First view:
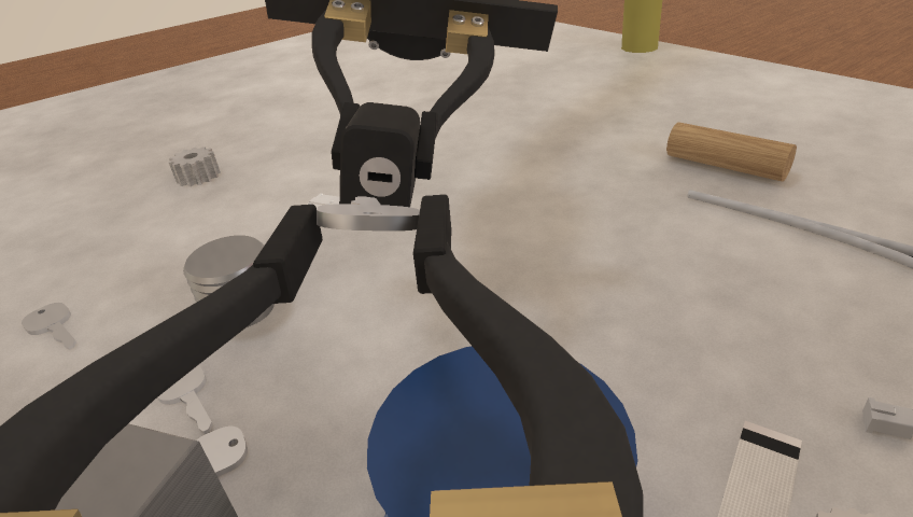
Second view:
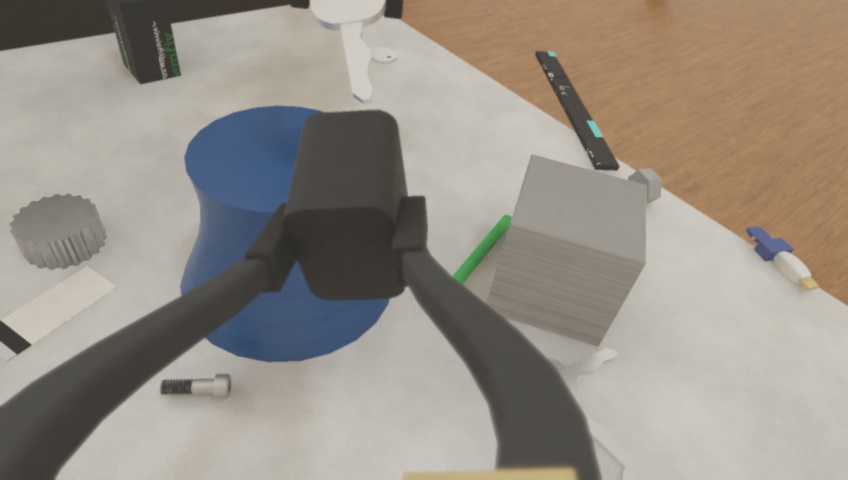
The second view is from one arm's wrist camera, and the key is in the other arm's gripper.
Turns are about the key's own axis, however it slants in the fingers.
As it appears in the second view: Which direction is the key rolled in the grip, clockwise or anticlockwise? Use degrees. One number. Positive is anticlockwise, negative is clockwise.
7
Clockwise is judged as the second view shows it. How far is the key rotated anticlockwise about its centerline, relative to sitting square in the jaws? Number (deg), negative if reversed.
7
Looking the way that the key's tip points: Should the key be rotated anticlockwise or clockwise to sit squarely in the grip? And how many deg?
anticlockwise, 7°
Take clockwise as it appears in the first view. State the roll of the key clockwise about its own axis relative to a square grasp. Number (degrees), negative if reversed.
7
